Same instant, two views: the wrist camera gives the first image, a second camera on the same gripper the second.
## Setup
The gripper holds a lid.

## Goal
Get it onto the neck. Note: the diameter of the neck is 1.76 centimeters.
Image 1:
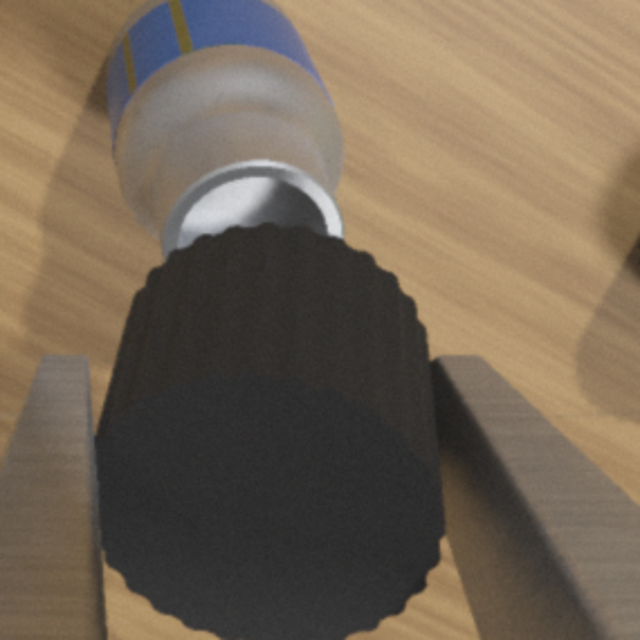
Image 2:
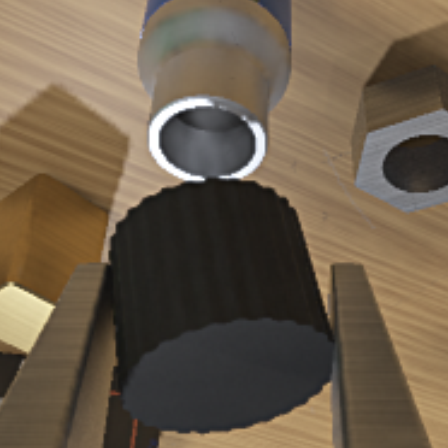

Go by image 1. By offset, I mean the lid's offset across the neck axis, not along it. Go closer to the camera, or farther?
Farther.

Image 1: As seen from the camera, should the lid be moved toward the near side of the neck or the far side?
far

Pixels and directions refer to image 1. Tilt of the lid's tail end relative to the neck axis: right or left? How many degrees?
11° left

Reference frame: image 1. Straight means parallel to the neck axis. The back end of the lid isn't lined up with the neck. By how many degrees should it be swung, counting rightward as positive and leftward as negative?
+11°
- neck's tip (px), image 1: (253, 243)
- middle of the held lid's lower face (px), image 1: (272, 352)
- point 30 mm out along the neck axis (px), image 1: (311, 447)
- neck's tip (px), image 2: (207, 143)
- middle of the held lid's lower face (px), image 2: (206, 244)
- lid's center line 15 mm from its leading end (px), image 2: (224, 342)
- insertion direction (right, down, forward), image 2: [0.00, -0.76, 0.65]
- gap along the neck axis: 18.3 mm
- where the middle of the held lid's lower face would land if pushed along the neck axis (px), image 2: (215, 145)
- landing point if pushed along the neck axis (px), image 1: (242, 239)
